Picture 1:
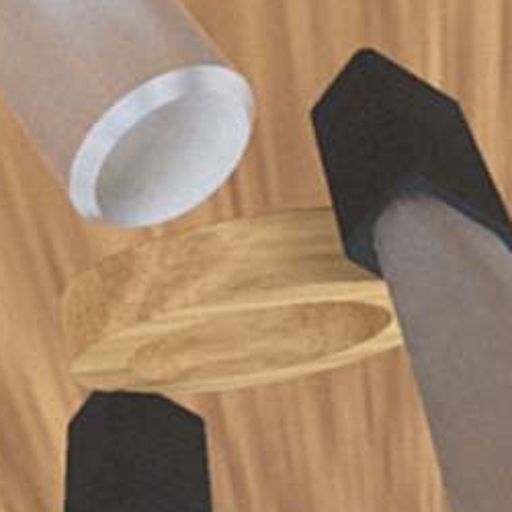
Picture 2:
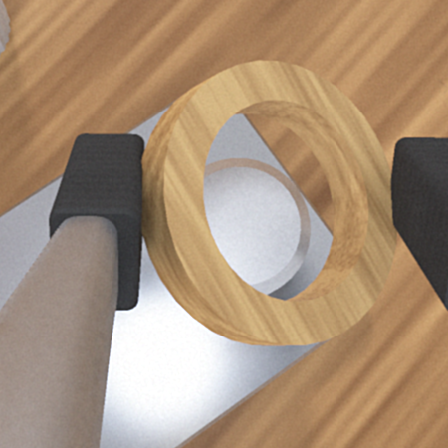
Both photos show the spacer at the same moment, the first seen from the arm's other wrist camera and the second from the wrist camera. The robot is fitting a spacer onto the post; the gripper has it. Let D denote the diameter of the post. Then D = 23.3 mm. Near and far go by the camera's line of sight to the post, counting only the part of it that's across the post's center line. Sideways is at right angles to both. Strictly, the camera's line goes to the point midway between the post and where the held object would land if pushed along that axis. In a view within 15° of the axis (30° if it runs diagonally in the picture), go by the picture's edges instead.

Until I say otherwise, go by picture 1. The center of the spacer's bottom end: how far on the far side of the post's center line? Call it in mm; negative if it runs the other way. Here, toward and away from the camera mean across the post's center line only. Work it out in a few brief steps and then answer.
Leading end at (245, 272), post at (173, 160)
Gap along the axis ≈ 16.4 mm
Pushed straight on, it lands at (167, 167)
Its miss has a component of 1.8 px farther from the camera
Scale that way ≈ 5.33 px/mm
Offset = 1.8 / 5.33 = 0.3 mm
=> 0.3
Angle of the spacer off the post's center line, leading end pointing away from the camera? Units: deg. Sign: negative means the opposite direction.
-14
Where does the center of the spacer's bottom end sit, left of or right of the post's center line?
left
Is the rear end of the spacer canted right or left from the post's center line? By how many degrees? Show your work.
Leading end at (245, 272)
10 mm back along its center line: (264, 368)
If it were straight, that would be at (298, 343)
The difference has a component of 42.3 px left
At about 10.08 px/mm, that's 42.3 / 10.08 = 4.2 mm
Its rear end leans asin(4.2 / 10) = 25° that way, so its leading end points right
=> 25° left
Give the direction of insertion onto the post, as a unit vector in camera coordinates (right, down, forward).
[-0.46, -0.60, 0.65]
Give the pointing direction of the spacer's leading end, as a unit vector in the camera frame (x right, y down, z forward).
[-0.15, -0.89, 0.43]
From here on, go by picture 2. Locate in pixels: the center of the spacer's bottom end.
(258, 207)
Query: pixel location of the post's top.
(240, 225)
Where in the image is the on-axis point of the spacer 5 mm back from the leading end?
(279, 201)
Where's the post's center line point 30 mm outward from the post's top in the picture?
(263, 186)
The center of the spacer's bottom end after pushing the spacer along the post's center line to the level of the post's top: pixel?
(246, 225)
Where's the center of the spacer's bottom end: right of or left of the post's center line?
right
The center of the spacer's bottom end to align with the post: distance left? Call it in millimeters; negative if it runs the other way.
1.0
